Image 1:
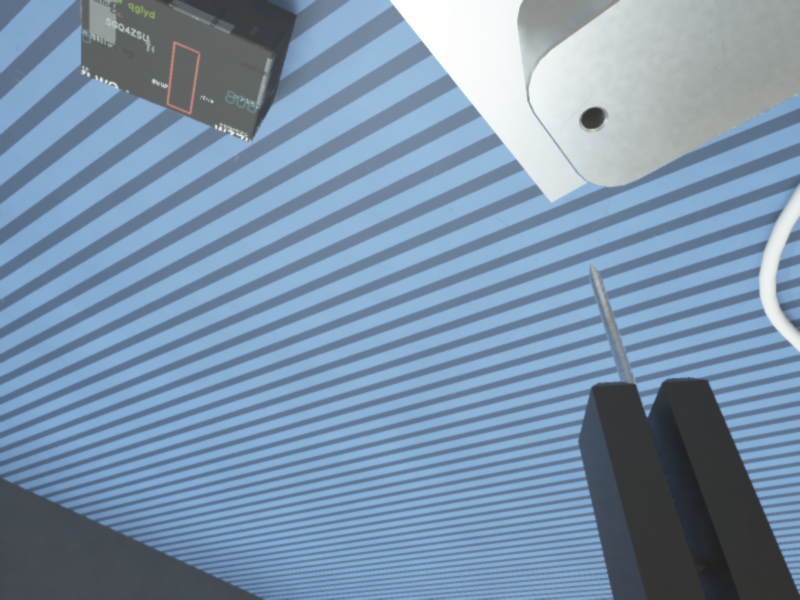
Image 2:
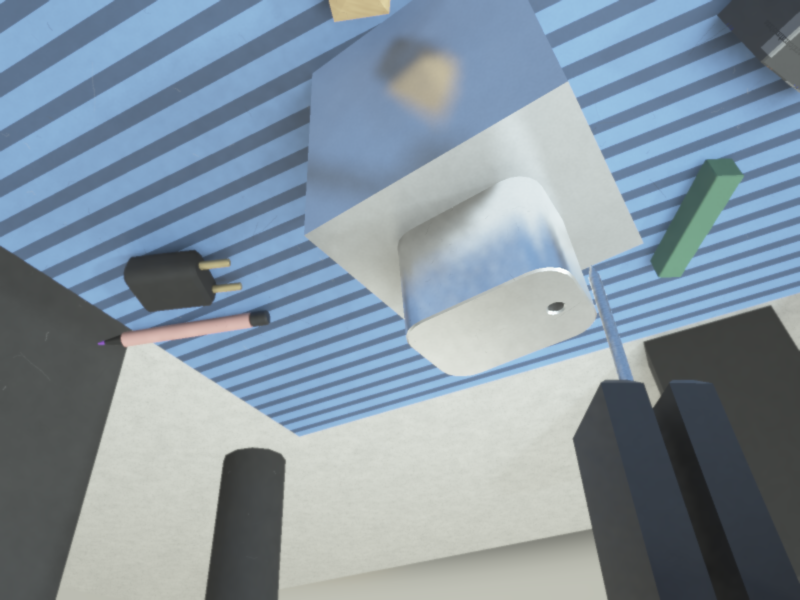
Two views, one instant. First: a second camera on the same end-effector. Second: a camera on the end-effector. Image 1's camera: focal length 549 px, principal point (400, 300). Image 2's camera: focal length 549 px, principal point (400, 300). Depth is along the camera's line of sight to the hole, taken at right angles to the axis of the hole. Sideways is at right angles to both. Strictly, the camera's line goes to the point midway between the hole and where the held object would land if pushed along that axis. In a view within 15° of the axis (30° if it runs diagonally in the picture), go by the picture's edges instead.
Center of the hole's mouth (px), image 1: (593, 119)
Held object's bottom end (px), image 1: (591, 264)
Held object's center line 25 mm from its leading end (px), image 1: (622, 365)
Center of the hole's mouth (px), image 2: (556, 308)
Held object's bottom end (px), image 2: (590, 265)
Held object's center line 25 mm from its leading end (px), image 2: (622, 366)
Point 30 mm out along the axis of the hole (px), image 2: (590, 415)
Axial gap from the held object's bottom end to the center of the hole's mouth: 9.6 mm
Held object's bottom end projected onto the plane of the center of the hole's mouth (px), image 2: (577, 232)
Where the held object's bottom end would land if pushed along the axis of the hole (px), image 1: (584, 234)
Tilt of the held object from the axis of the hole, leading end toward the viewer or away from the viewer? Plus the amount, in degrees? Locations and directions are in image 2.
Away, 4.7°
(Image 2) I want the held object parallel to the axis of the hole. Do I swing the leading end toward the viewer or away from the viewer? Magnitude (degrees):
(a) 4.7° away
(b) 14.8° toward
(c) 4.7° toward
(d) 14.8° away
c
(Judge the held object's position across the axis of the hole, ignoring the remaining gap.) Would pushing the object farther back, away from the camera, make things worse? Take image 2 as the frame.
No
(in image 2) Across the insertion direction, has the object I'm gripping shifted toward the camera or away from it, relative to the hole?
It has shifted toward the camera.
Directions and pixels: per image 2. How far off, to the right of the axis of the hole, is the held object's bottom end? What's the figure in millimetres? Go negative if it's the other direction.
10.1
